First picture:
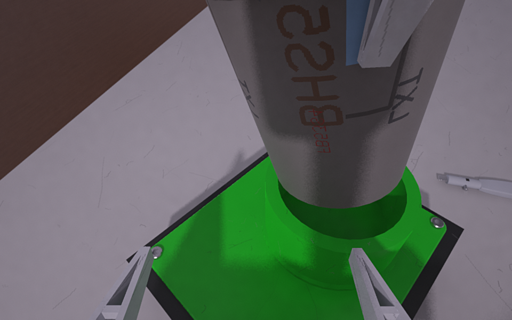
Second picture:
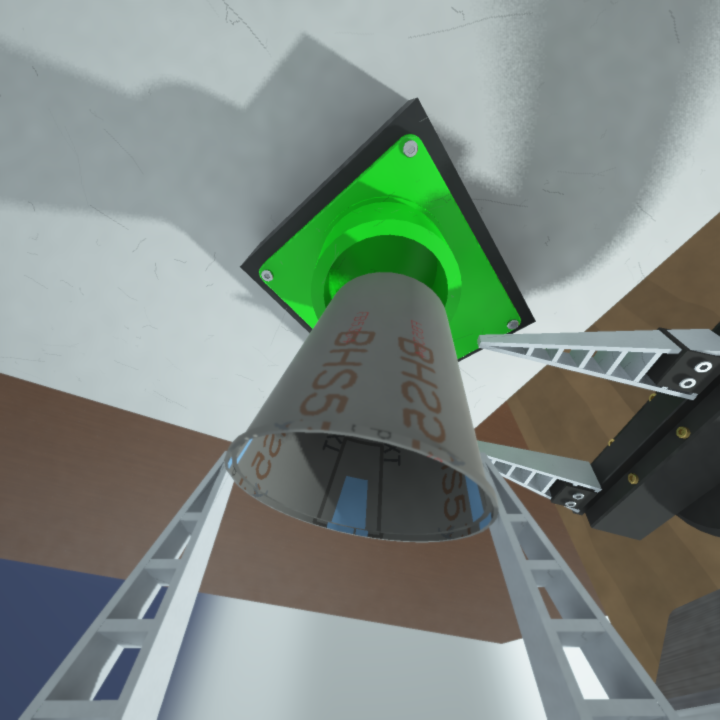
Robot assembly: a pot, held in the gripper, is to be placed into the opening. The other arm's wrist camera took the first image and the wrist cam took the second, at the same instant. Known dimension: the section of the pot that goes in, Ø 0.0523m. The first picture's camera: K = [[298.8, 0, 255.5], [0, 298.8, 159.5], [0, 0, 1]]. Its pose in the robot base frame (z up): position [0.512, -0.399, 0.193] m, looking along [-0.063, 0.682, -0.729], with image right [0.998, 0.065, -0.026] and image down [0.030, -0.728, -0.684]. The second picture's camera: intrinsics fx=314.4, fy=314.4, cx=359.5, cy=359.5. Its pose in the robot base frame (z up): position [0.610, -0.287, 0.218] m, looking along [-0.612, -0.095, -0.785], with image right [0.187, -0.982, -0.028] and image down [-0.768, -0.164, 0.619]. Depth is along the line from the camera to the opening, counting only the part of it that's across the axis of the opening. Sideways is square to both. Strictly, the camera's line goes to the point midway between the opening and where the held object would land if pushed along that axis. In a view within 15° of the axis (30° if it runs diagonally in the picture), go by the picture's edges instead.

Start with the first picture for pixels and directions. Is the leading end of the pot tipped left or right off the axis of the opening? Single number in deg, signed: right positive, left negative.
12

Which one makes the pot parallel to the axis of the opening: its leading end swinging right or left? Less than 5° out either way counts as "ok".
Left

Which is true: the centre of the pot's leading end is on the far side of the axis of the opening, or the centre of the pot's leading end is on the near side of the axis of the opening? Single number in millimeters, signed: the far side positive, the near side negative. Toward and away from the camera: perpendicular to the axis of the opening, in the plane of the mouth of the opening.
-2.5

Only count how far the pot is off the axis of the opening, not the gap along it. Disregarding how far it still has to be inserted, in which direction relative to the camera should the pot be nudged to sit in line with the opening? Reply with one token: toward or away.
away

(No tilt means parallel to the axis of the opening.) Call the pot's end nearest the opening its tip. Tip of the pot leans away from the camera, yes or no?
No

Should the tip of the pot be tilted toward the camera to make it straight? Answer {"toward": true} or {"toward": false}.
{"toward": false}

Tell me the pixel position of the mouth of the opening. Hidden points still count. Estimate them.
(340, 182)

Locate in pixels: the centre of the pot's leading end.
(336, 161)

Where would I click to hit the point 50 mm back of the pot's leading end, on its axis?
(331, 45)

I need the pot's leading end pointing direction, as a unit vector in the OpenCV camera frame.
[0.20, 0.76, 0.62]

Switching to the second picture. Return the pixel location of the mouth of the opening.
(385, 298)

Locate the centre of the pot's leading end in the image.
(386, 324)

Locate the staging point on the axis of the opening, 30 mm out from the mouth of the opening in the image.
(387, 333)

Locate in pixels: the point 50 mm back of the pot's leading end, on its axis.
(369, 419)

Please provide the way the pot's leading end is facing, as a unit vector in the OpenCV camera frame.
[0.17, -0.72, 0.67]

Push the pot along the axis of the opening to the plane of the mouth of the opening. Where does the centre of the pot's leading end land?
(385, 307)

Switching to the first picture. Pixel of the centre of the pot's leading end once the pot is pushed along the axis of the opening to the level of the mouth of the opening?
(330, 184)

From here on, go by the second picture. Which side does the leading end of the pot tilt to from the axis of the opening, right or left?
Right

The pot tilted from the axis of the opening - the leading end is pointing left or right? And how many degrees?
Right, 9°

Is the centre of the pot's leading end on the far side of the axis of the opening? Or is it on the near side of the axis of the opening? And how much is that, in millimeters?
Far side, 4.7 mm

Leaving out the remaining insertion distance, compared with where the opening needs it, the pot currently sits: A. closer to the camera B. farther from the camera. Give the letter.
B
